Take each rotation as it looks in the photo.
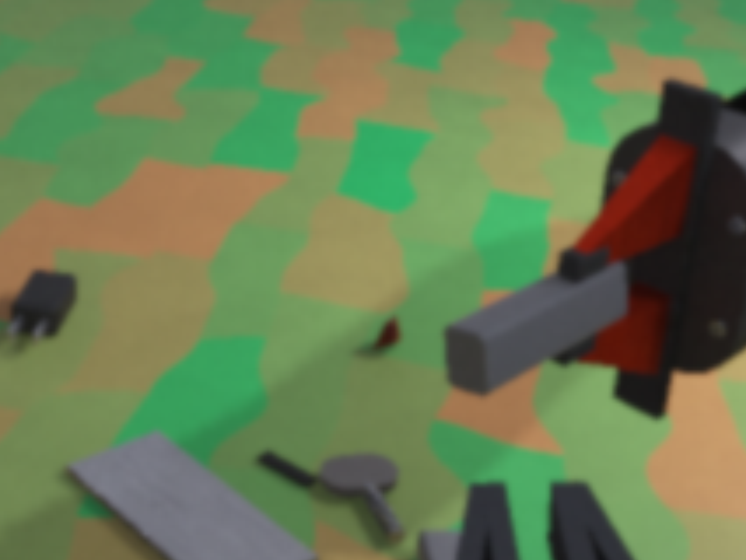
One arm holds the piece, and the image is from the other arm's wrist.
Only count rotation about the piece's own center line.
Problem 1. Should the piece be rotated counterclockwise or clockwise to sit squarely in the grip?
clockwise
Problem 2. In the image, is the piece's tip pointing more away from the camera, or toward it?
toward
